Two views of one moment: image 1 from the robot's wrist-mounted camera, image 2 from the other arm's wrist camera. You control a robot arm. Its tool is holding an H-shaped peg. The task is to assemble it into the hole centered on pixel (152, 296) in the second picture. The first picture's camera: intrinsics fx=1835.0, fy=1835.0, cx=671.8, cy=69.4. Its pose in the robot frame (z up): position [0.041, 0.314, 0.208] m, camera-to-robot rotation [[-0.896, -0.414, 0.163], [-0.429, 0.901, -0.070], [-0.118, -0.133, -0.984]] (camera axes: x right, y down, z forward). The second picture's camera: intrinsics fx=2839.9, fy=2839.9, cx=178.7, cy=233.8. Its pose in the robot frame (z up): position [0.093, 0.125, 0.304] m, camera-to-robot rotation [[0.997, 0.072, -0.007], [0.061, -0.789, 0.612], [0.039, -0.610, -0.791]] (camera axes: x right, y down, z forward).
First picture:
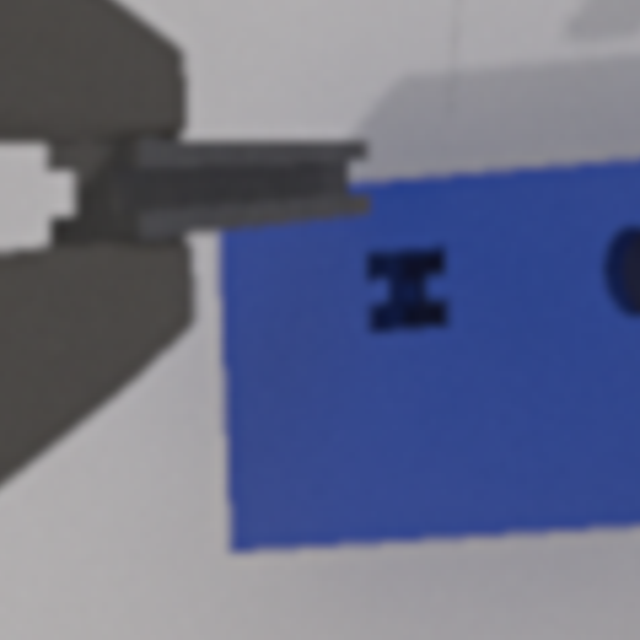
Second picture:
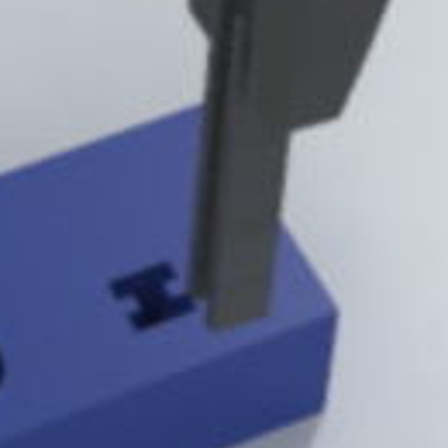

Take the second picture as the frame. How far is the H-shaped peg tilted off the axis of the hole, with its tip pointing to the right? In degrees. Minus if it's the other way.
-0.9
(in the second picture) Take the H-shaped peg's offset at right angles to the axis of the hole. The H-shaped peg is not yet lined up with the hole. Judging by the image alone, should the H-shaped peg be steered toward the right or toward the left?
Toward the left
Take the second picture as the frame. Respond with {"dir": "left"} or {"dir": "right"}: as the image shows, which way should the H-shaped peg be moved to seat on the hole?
{"dir": "left"}
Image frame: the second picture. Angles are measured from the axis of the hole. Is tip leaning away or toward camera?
toward
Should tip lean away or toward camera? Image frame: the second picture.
away
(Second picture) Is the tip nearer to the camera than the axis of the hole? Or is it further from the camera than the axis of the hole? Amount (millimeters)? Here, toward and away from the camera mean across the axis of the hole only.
7.5 mm nearer
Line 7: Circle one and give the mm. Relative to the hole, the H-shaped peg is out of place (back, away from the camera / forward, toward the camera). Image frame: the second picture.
Forward, toward the camera, 7.5 mm
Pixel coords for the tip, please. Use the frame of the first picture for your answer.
(334, 179)
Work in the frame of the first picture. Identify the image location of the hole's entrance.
(407, 289)
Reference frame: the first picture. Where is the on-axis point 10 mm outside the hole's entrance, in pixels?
(380, 287)
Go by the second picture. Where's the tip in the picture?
(227, 304)
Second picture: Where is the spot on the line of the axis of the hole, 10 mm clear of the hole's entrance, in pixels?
(154, 246)
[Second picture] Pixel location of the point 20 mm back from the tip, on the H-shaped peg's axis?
(239, 185)
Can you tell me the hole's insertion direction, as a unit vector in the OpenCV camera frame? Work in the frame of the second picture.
[-0.04, 0.61, 0.79]
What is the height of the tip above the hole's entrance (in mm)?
9.6
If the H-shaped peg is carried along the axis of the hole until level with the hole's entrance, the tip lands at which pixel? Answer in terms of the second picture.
(222, 351)
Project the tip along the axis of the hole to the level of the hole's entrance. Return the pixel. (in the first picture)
(362, 185)
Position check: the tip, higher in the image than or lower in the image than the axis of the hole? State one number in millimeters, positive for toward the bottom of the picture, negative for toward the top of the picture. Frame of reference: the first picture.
-9.8
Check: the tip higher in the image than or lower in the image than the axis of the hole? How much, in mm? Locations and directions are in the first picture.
9.8 mm higher
